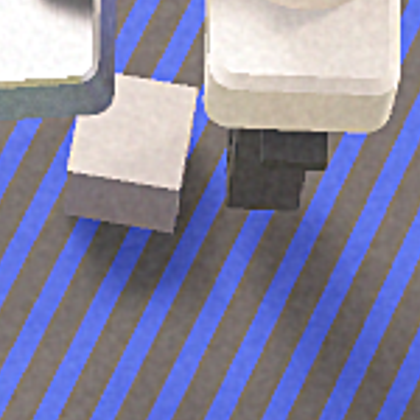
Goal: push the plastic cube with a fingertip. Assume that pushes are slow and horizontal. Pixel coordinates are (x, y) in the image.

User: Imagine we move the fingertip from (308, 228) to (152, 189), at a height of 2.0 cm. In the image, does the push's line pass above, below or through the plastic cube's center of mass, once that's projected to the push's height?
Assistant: Below it

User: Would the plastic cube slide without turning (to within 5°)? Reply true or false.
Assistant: false
